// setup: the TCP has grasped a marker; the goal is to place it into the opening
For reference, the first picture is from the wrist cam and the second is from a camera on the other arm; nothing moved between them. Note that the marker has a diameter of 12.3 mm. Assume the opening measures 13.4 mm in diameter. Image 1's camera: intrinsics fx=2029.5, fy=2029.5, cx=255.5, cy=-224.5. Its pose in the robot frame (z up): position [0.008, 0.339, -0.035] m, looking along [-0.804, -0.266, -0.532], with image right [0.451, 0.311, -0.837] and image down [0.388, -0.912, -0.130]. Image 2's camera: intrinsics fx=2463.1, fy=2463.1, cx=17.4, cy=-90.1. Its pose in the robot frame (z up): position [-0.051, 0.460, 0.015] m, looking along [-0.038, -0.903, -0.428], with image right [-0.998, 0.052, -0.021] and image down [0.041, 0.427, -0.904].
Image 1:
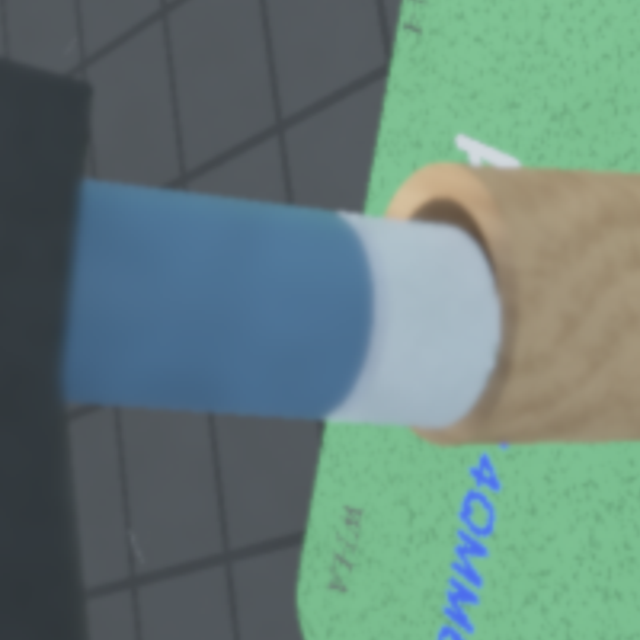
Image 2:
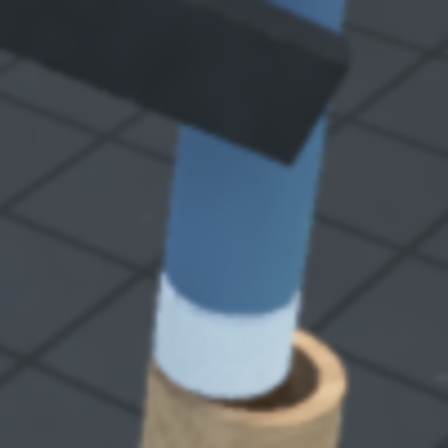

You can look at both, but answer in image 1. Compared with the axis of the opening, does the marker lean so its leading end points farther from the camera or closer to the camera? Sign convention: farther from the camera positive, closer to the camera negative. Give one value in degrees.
3
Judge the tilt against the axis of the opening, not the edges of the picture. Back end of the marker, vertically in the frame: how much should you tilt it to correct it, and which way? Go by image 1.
4°, down
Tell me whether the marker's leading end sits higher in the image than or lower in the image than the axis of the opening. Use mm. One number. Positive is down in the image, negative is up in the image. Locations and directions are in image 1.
2
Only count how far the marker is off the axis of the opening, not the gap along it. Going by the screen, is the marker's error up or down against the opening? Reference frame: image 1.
The error is down on the screen.
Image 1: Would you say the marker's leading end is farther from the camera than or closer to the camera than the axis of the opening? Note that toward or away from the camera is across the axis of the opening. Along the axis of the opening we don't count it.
closer
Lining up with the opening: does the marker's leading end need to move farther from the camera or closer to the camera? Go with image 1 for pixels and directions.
farther
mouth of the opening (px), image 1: (440, 302)
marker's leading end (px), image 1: (450, 326)
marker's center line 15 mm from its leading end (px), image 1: (246, 306)
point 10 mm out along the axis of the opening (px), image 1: (304, 299)
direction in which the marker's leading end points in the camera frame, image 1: [0.86, 0.21, 0.47]
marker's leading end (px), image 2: (219, 362)
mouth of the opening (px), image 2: (247, 369)
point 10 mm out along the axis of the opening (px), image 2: (259, 274)
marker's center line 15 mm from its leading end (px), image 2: (238, 226)
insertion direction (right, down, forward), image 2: [-0.07, 0.92, 0.39]
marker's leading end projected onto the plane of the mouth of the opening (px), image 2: (219, 368)
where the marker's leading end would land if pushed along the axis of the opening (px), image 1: (458, 326)
